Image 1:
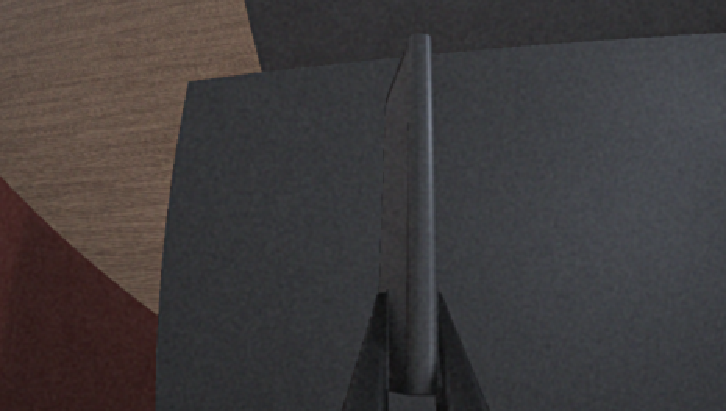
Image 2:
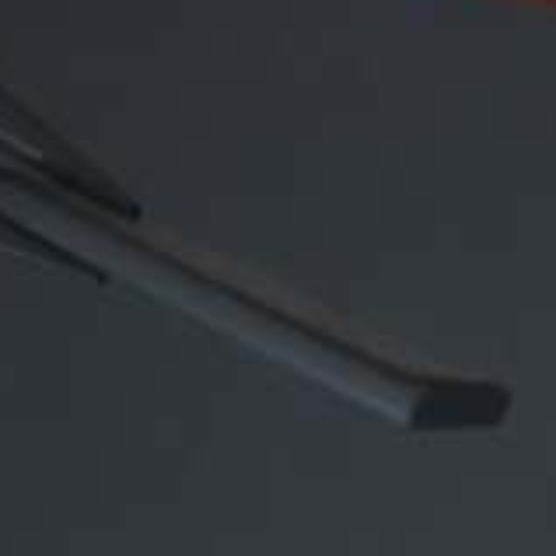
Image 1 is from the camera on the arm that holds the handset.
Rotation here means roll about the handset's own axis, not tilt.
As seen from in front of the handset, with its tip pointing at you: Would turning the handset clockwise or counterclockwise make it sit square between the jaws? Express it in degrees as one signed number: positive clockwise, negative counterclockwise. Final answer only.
11.9

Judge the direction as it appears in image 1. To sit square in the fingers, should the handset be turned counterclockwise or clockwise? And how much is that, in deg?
11.9 deg counterclockwise
